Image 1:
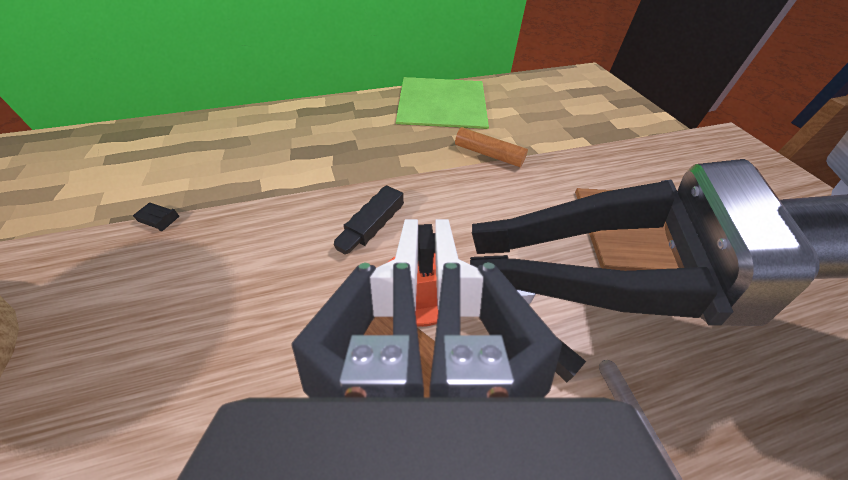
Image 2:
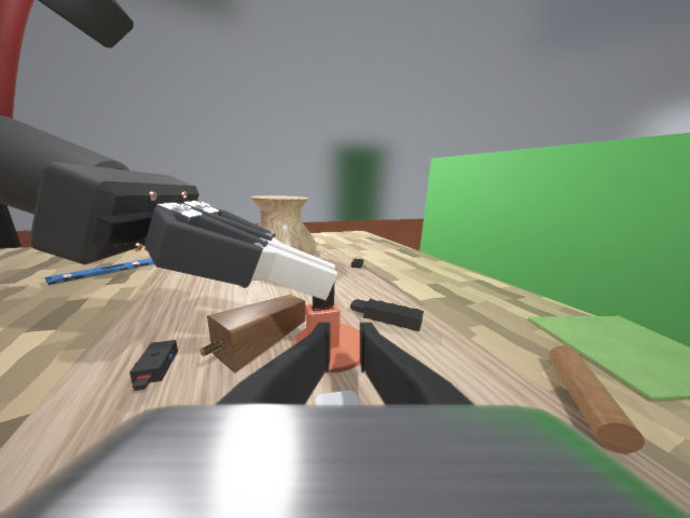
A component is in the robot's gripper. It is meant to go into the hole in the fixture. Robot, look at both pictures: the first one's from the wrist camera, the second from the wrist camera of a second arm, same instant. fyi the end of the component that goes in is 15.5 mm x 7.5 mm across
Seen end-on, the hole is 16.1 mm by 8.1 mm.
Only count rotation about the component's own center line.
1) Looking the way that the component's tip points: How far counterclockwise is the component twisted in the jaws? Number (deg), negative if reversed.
6
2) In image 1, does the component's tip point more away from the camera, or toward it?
Away
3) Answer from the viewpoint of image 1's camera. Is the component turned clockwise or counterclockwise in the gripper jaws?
Counterclockwise
